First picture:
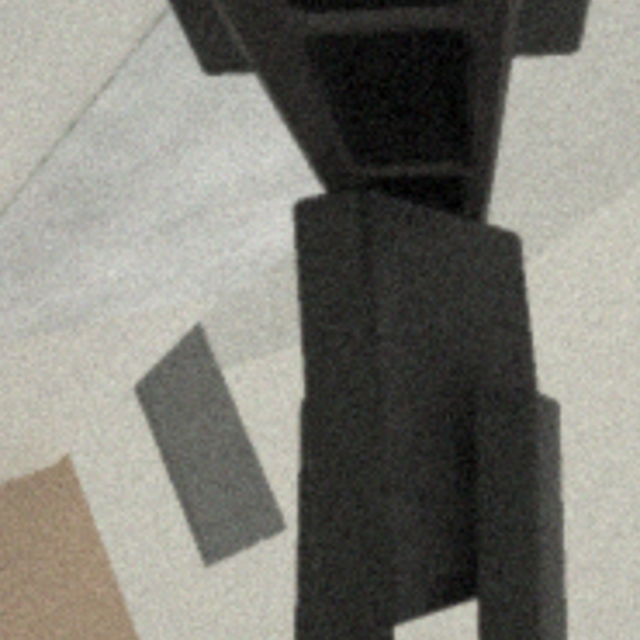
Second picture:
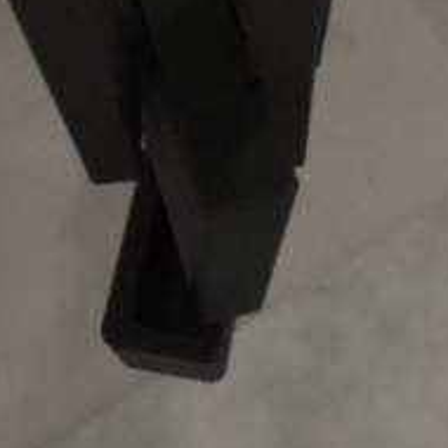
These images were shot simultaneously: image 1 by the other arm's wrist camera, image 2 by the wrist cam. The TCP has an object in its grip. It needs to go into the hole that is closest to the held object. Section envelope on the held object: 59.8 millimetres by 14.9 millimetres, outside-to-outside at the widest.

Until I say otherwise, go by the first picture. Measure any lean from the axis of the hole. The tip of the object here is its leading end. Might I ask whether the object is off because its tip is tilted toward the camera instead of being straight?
No

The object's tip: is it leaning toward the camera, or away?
away

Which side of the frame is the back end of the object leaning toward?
Right

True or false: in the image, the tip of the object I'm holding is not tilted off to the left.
False
